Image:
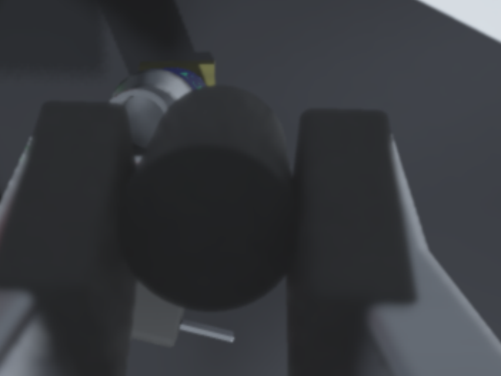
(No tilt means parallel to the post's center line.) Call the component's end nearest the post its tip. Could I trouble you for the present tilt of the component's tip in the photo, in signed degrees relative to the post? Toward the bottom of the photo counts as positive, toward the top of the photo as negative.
-10°

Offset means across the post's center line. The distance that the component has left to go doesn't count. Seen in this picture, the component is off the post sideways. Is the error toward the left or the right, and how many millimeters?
Toward the right, 17.2 mm

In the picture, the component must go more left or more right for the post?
More left
